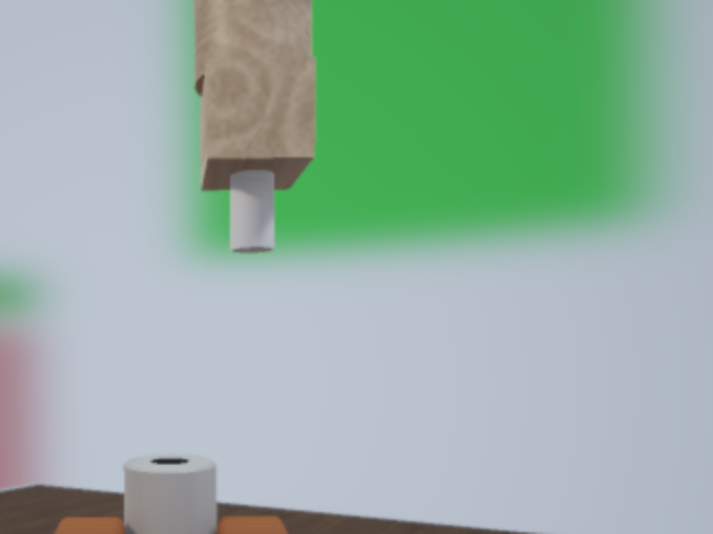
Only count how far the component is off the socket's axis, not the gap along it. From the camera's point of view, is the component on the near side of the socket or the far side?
The near side.

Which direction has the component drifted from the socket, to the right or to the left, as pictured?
It has drifted to the right.

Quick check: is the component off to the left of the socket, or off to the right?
It's off to the right.
